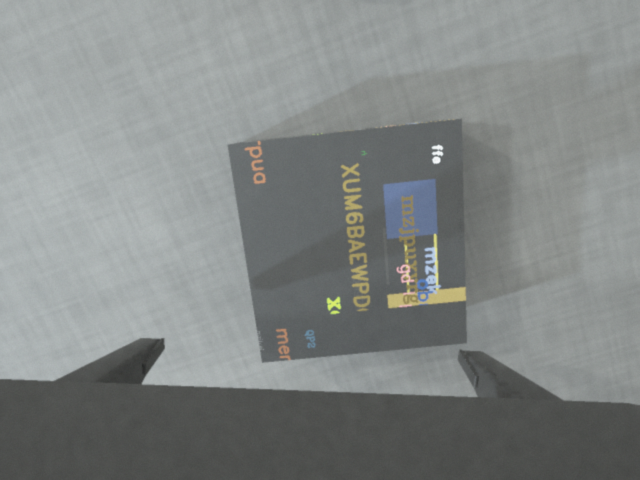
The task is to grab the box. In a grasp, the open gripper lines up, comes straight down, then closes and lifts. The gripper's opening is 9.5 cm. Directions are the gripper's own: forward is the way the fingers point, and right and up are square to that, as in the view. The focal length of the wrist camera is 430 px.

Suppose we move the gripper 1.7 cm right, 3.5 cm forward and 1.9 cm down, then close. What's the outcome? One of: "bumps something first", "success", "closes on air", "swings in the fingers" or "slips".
slips
